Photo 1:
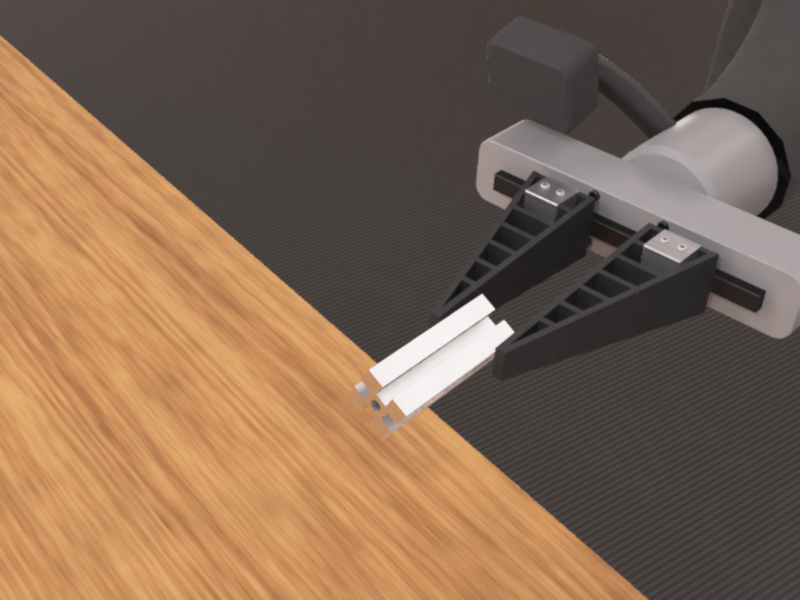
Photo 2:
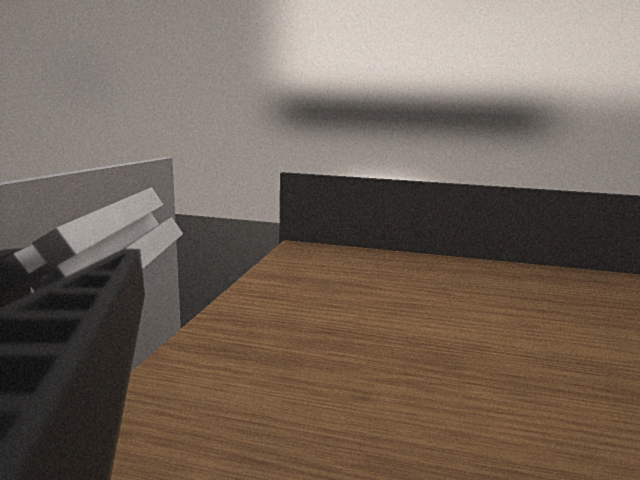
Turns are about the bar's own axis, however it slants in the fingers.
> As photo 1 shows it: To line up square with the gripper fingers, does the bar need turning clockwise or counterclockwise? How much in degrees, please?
Counterclockwise, 30 degrees
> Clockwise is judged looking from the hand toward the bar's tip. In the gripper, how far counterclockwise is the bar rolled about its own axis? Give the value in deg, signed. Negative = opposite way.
+30
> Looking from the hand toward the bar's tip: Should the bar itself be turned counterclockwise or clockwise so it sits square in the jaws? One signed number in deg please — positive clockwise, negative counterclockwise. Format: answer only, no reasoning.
+30
